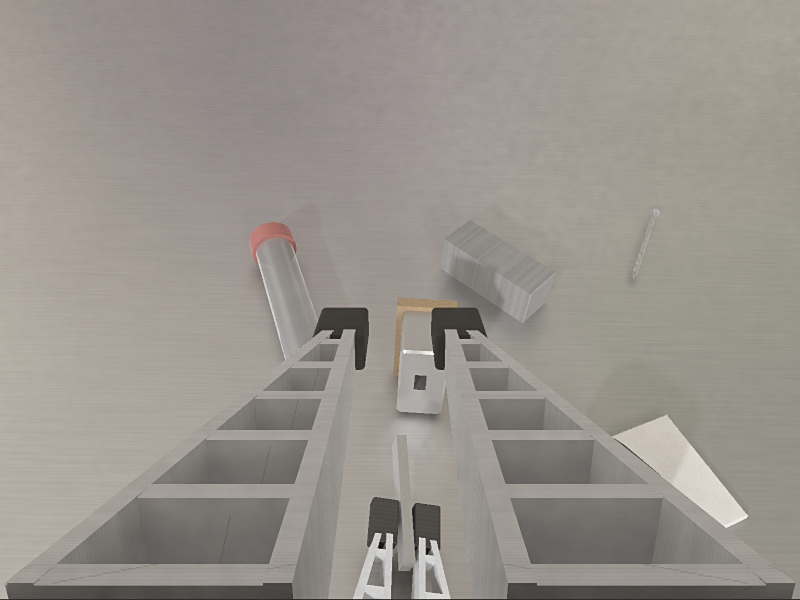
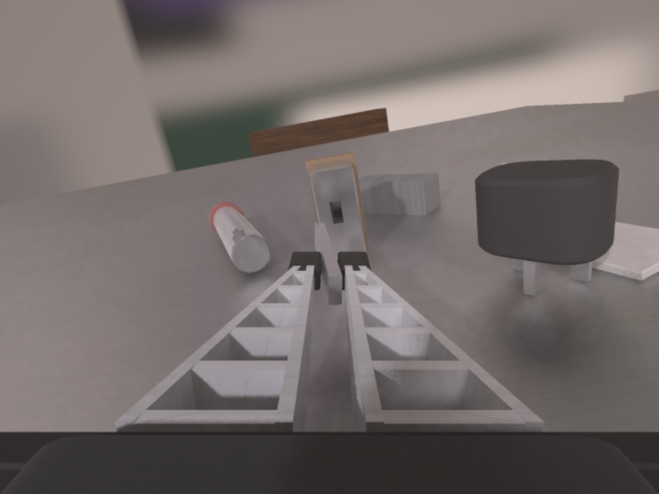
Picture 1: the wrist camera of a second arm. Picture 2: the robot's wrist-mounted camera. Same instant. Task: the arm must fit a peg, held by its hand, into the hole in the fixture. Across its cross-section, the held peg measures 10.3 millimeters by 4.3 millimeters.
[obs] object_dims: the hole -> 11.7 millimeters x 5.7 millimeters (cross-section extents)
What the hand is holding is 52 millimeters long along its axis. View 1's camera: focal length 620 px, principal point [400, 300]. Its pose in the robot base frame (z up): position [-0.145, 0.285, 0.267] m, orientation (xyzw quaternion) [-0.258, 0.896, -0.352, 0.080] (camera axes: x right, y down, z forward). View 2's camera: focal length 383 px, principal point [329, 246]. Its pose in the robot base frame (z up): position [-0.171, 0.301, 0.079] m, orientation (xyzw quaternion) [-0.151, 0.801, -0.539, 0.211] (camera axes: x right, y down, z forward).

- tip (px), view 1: [399, 440]
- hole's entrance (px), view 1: [420, 382]
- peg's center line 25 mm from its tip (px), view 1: [402, 497]
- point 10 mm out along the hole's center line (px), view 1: [419, 401]
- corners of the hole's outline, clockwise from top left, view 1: [414, 375], [427, 375], [425, 390], [413, 389]
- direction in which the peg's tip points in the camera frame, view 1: [-0.06, -0.79, 0.61]
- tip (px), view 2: [319, 233]
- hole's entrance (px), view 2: [336, 212]
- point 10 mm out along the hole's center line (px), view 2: [337, 217]
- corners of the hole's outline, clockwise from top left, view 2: [329, 202], [340, 200], [344, 222], [333, 224]
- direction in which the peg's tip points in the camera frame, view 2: [-0.12, -0.38, 0.92]
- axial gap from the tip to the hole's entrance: 30.1 mm
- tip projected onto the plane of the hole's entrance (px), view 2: [320, 216]
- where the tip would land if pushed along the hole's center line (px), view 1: [402, 382]
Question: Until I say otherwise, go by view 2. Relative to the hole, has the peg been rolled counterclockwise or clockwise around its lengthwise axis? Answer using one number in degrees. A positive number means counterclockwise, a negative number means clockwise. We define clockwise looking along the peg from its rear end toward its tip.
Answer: -10
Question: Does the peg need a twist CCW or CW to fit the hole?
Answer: It needs a 10° twist CCW.
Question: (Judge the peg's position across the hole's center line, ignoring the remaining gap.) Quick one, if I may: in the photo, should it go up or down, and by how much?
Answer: Up, 1.9 mm
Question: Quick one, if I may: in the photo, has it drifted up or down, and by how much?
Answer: Down, 1.9 mm
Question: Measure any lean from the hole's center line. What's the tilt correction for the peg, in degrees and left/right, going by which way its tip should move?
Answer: 7° right
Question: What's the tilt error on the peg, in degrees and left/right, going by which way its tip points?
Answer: 7° left
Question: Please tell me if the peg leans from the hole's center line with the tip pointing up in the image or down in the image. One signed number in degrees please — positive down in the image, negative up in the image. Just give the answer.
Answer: -3
